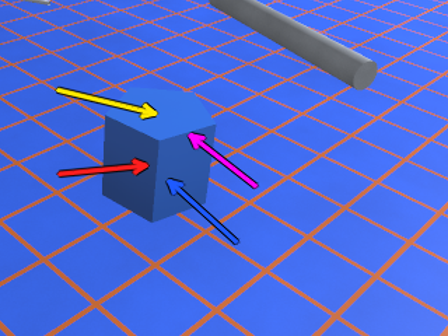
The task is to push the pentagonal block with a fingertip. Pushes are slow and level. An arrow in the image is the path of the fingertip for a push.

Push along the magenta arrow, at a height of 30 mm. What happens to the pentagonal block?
It slides, and turns counterclockwise by about 30° (seen from above).
